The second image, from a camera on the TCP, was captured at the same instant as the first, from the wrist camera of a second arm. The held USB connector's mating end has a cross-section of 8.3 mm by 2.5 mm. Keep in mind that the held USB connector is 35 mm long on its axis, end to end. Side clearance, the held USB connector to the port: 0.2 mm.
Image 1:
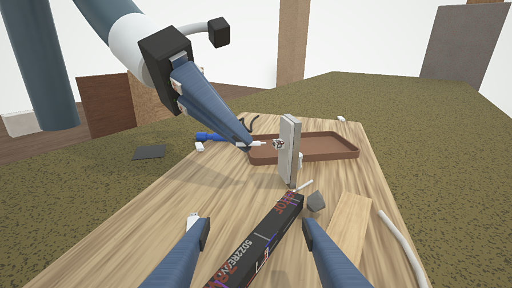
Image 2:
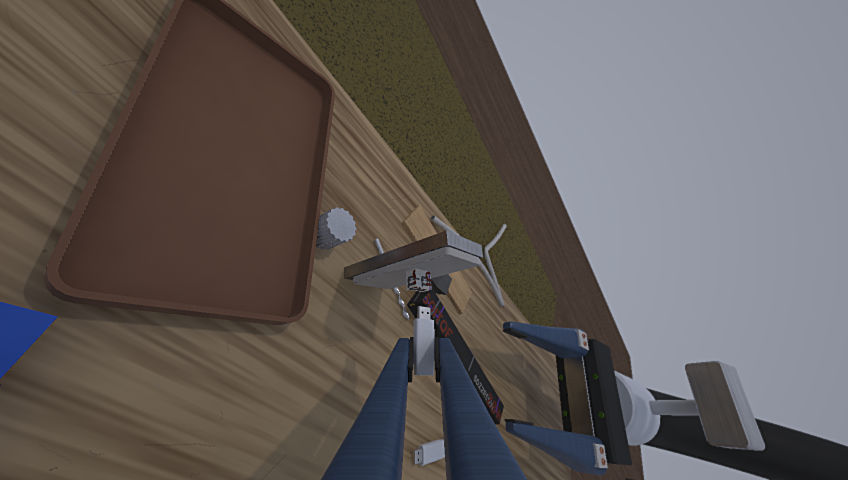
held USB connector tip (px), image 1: (265, 143)
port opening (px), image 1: (273, 144)
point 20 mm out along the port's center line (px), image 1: (257, 145)
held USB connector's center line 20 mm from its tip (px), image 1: (248, 143)
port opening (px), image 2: (419, 289)
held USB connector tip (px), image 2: (424, 307)
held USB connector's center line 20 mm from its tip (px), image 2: (424, 344)
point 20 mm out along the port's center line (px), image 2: (421, 325)
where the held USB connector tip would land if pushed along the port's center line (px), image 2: (422, 289)
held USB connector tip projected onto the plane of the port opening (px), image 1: (274, 142)

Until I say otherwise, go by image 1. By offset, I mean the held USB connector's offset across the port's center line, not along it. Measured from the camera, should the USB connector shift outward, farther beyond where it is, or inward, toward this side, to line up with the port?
Outward

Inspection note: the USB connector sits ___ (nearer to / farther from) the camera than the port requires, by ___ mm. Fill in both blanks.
Nearer to, 1.1 mm

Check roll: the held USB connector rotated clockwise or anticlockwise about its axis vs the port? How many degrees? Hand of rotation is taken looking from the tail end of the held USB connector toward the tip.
Unclear from this view: probably between 15.0° anticlockwise and 49.0° anticlockwise. A closer look or another angle would help.

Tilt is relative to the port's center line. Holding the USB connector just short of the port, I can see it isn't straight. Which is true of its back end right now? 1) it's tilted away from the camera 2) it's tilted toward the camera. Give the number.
1

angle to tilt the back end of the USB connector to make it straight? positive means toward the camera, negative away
+5.8°

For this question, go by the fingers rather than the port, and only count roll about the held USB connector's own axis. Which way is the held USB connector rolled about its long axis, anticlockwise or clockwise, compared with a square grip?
clockwise

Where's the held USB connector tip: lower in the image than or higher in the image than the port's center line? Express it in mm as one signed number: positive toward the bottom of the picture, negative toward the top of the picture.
-2.3

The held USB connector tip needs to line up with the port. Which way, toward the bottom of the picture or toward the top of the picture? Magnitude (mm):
2.3 mm down

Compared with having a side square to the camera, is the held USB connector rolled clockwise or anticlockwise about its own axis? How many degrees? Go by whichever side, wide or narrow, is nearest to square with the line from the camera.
Hard to tell from this view: probably between 35.0° clockwise and 31.0° anticlockwise. A closer look or another angle would help.
